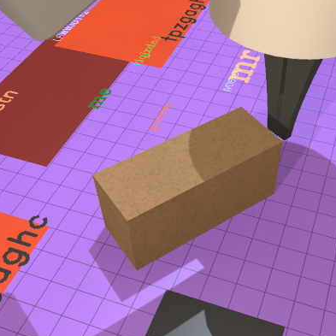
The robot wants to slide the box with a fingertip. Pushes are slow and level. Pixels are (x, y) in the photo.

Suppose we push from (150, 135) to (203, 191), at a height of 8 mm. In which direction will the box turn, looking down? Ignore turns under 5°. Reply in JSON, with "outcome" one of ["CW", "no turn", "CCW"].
{"outcome": "CW"}
